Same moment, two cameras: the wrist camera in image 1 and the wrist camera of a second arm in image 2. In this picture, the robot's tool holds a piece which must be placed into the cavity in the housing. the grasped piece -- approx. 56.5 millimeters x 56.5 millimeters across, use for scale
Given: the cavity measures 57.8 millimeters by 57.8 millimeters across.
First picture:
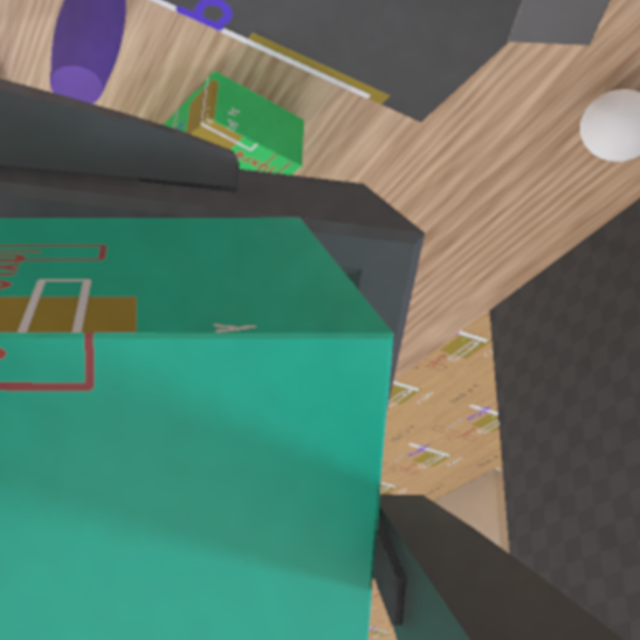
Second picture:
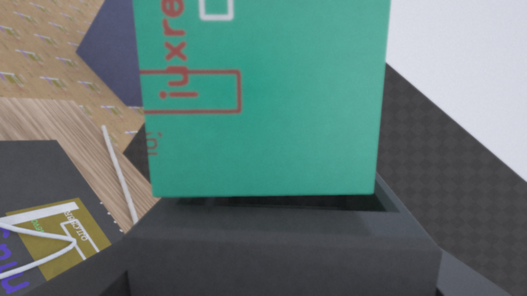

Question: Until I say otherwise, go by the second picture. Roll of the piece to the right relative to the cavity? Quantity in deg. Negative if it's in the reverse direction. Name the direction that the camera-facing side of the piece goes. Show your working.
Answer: Across its leading end, its midline runs from (180, 165) to (341, 163)
Matched to the cavity, that would run from (183, 162) to (343, 166)
So it's rolled about 7° to the right
Answer: +7
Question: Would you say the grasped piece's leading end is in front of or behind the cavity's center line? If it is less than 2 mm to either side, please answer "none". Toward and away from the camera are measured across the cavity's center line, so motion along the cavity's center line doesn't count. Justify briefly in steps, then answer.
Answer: The second picture: leading end at (261, 164), cavity at (285, 170)
The first picture: leading end at (140, 365), cavity at (173, 402)
Let g be the gap along the axis, d the offset away from the second picture's camera, and s the offset to the right in the second picture
s ≈ -8.8 mm
In the second picture it looks 1.9 mm out along the axis: 0.94 g + 0.34 d + 0.01 s = 1.9
In the first picture it looks -6.2 mm across the axis (right is positive): 1.0 d - 0.09 s = -6.2
Solving: g = 4.6 mm, d = -7.0 mm
Answer: In front
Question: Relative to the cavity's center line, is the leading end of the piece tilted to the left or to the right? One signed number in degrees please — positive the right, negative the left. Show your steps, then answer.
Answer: Leading end at (261, 164)
50 mm back along its center line: (260, 9)
If it were straight, that would be at (260, 8)
The difference has a component of 0.4 px to the right
At about 3.25 px/mm, that's 0.4 / 3.25 = 0.1 mm
Its rear end leans asin(0.1 / 50) = 0° that way
Answer: 0
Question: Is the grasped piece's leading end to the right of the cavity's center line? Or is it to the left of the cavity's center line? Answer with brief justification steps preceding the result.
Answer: Leading end at (261, 164), cavity at (285, 170)
Gap along the axis ≈ 4.7 mm
Pushed straight in, it lands at (261, 177)
Its miss has a component of 24.2 px to the left
Scale that way ≈ 2.74 px/mm
Offset = 24.2 / 2.74 = 8.8 mm
Answer: Left
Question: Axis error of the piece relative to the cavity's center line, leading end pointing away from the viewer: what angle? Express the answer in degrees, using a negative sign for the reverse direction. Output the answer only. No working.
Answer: -2
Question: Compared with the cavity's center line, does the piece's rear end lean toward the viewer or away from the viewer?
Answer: Away
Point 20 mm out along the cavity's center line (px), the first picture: (174, 446)
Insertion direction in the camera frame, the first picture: [0.07, -0.28, 0.96]
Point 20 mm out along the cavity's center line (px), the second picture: (286, 117)
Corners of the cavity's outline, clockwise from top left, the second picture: (226, 148), (349, 150), (390, 208), (184, 201)
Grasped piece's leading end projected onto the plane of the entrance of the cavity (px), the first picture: (141, 356)
